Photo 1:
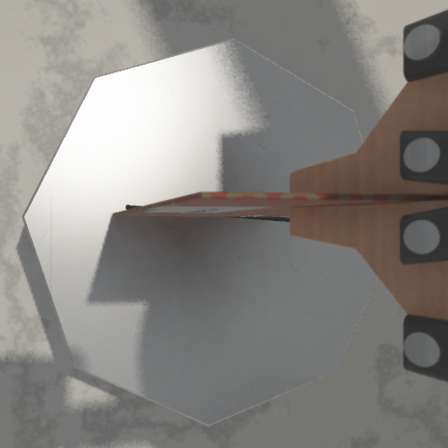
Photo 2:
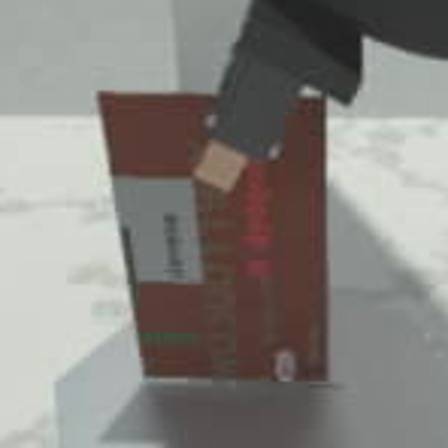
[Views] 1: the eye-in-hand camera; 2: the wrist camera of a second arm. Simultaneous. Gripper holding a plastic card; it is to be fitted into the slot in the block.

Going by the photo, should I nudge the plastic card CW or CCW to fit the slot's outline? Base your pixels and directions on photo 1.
Nudge it 4° CW.
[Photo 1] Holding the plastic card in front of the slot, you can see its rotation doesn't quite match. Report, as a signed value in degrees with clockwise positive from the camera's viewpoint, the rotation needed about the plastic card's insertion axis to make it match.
+4 degrees
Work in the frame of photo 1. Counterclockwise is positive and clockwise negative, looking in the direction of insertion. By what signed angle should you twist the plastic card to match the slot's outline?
-4°
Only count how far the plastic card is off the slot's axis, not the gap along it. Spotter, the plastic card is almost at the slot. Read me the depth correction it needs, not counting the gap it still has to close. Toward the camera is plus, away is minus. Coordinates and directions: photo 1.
-4 mm
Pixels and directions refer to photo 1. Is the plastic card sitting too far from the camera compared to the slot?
No
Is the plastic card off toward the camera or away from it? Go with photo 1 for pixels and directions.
toward
